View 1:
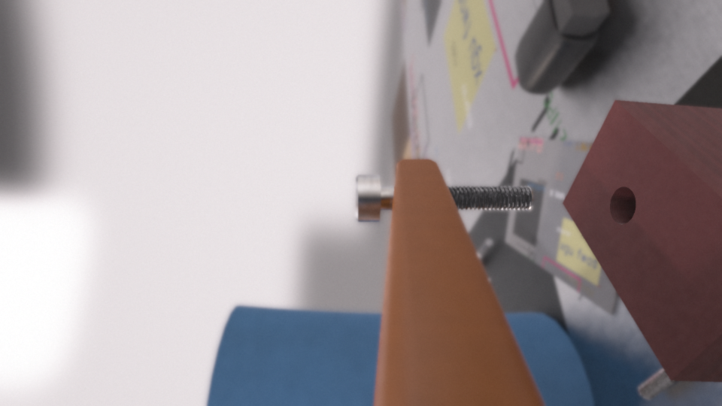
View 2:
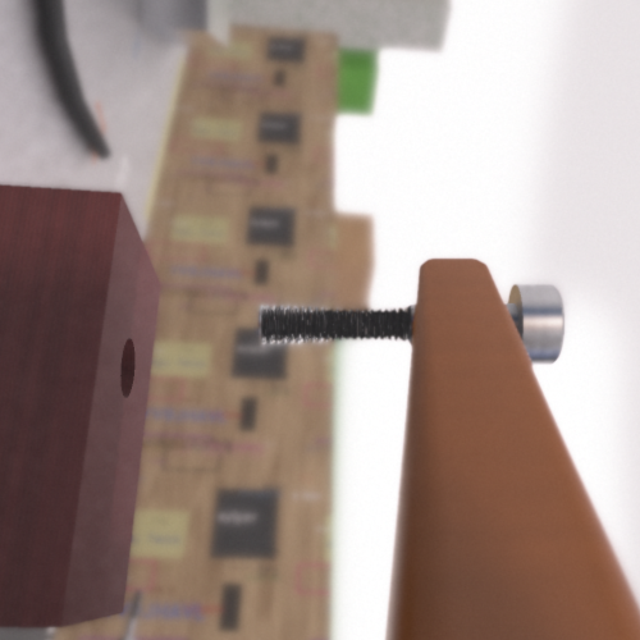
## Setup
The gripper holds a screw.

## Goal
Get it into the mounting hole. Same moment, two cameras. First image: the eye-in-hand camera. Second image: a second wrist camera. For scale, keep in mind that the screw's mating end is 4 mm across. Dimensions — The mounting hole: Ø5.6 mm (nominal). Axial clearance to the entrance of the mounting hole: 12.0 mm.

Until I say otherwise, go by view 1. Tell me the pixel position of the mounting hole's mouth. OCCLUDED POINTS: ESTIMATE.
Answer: (622, 205)
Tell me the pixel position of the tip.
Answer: (528, 198)
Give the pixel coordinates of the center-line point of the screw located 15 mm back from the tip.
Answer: (432, 198)
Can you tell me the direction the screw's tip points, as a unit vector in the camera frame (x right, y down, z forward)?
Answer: [1.00, 0.00, 0.00]
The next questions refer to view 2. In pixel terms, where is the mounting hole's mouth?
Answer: (128, 367)
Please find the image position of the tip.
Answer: (260, 324)
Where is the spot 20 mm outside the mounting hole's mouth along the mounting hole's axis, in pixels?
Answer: (344, 377)
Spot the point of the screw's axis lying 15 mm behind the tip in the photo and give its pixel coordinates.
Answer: (423, 324)
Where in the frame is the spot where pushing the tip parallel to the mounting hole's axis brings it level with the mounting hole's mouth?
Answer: (127, 317)
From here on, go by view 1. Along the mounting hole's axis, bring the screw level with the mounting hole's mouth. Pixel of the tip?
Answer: (601, 202)
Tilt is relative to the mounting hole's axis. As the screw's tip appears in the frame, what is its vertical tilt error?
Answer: Tip tilted up
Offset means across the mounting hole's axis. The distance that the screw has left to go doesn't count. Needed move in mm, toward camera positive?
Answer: 4.8 mm
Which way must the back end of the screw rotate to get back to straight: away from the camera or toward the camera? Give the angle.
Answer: Toward the camera, 4°
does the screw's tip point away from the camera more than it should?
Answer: no
